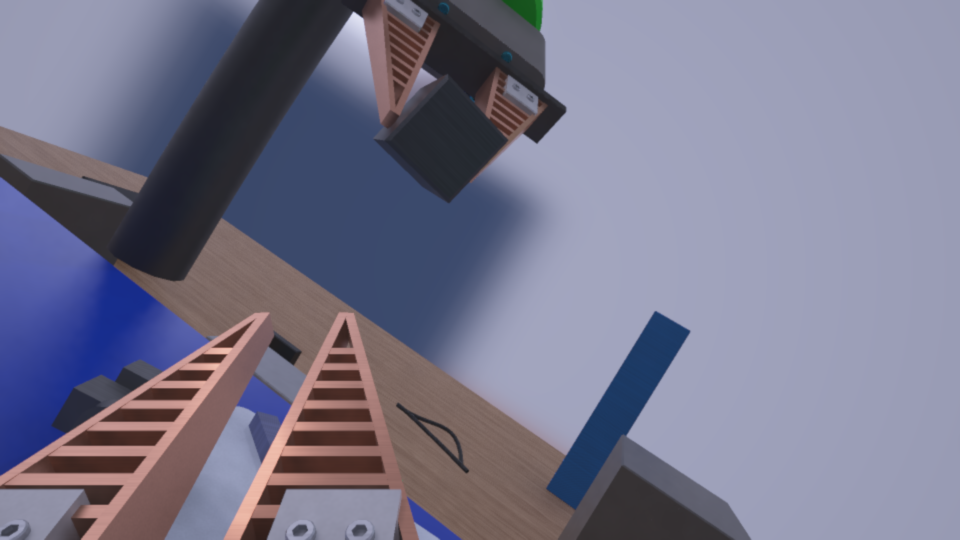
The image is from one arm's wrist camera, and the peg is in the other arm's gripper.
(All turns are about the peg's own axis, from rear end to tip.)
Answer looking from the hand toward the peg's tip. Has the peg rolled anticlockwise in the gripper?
Yes

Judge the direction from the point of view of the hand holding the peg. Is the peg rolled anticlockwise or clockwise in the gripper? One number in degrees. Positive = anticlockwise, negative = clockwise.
12

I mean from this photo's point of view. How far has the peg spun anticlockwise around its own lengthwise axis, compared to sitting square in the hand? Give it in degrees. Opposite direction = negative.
-12

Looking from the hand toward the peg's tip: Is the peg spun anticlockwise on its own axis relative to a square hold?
Yes
